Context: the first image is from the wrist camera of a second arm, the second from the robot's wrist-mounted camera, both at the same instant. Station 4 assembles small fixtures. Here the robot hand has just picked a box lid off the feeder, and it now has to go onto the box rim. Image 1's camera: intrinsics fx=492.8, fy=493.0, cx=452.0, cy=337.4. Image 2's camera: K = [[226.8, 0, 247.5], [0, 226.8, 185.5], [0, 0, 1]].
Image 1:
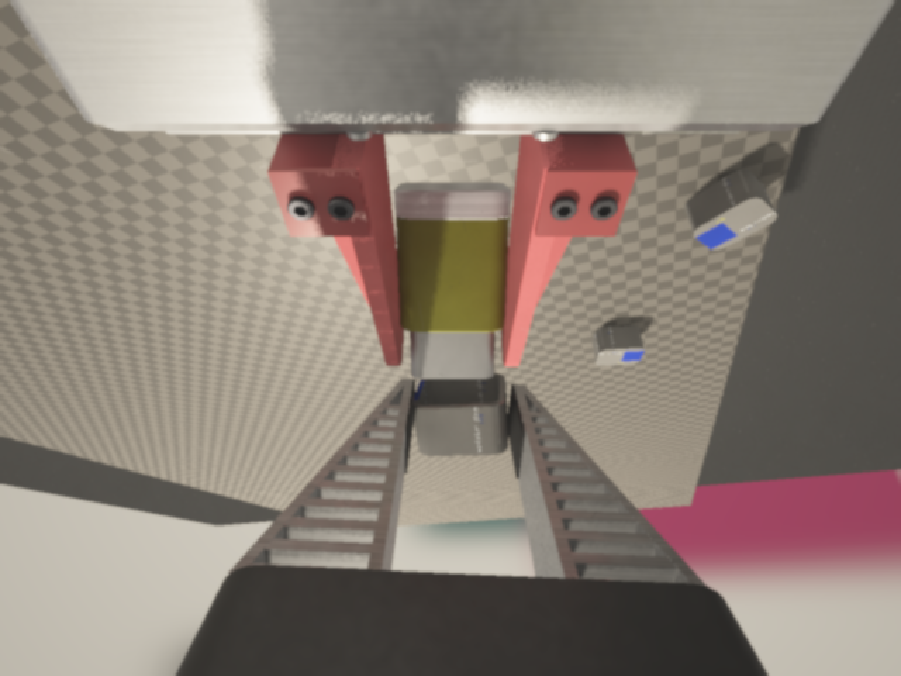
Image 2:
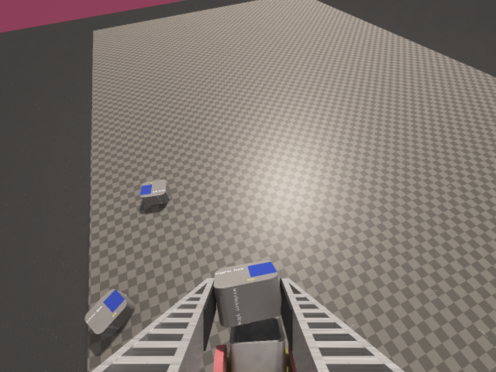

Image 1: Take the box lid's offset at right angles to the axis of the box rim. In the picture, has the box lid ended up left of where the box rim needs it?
No

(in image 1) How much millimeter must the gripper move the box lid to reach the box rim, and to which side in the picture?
2.8 mm to the left

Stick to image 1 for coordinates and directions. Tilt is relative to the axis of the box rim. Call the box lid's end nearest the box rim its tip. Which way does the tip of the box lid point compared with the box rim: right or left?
Left

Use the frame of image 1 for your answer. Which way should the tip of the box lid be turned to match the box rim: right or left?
Right

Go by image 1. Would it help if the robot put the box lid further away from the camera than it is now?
No

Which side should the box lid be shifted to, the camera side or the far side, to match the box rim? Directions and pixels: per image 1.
The camera side, 2.0 mm.

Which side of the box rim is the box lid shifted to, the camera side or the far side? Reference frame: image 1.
The far side, 2.0 mm.
